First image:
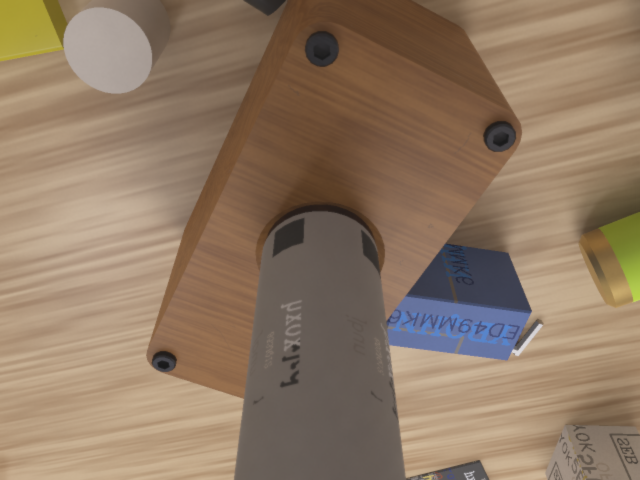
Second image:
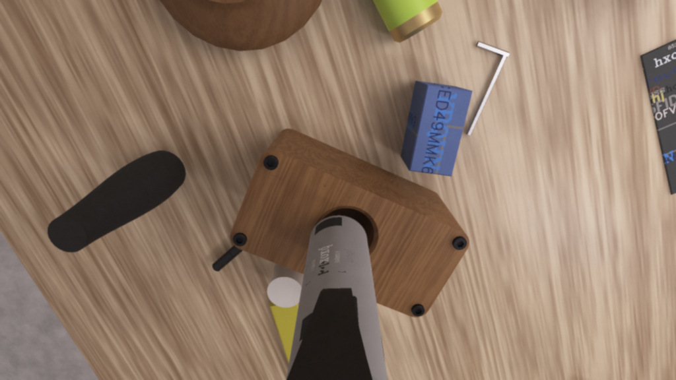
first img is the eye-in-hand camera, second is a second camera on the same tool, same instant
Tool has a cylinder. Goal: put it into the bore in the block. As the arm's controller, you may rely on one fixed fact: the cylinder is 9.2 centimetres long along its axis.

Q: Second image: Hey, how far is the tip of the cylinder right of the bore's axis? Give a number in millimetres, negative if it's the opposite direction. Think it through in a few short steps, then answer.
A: Leading end at (338, 242), bore at (345, 236)
Gap along the axis ≈ 6.1 mm
Pushed straight in, it lands at (338, 236)
Its miss has a component of 7.4 px left
Scale that way ≈ 2.06 px/mm
Offset = 7.4 / 2.06 = 3.6 mm
Answer: -3.6
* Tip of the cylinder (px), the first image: (320, 260)
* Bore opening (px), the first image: (320, 256)
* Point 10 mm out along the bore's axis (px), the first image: (320, 282)
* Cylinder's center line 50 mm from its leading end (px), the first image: (320, 440)
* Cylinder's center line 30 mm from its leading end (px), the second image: (338, 276)
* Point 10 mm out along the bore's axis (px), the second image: (346, 245)
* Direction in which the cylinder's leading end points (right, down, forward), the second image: [0.02, -0.33, 0.94]
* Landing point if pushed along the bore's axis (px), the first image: (320, 244)
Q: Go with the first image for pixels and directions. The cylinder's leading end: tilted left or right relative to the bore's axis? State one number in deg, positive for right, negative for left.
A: 0
